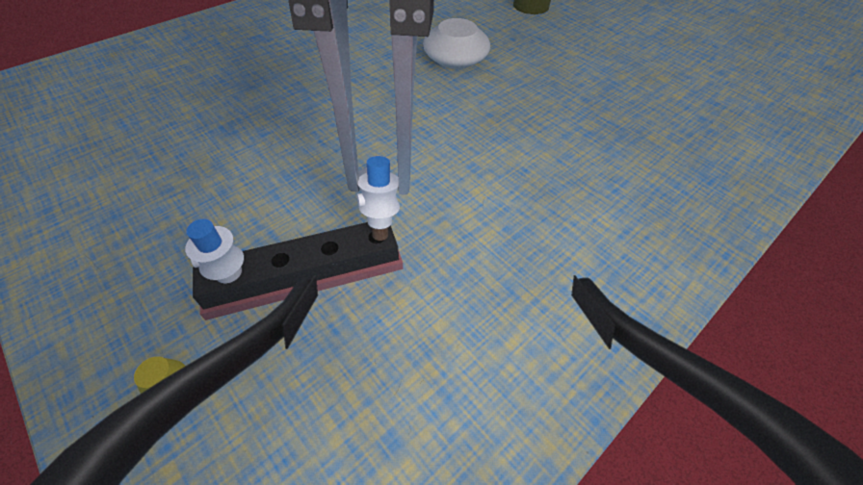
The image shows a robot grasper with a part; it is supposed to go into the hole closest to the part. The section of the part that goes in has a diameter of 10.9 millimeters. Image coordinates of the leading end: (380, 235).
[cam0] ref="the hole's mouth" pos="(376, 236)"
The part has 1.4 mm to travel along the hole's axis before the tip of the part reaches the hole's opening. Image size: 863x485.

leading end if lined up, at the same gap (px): (376, 235)
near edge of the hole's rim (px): (377, 243)
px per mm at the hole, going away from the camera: 1.1
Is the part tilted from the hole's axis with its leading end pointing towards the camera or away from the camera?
towards
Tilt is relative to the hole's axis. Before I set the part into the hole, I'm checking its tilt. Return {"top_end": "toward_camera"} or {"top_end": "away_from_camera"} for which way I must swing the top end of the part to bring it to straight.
{"top_end": "toward_camera"}
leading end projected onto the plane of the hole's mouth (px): (380, 237)
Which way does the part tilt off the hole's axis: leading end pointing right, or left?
left
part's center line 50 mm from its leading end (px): (378, 172)
